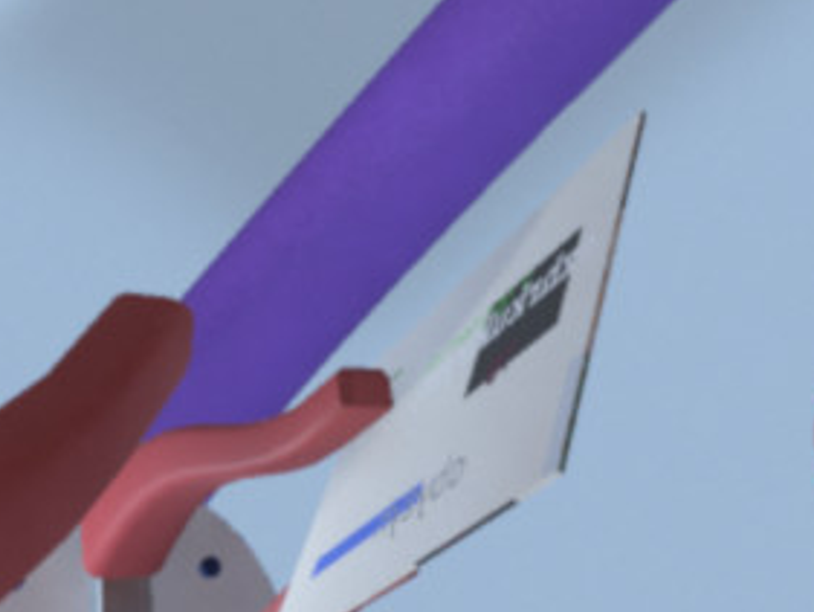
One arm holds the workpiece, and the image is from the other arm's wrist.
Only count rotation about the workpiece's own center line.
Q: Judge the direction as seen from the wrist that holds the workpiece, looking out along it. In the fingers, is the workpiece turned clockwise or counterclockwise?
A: counterclockwise
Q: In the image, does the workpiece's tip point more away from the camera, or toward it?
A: toward
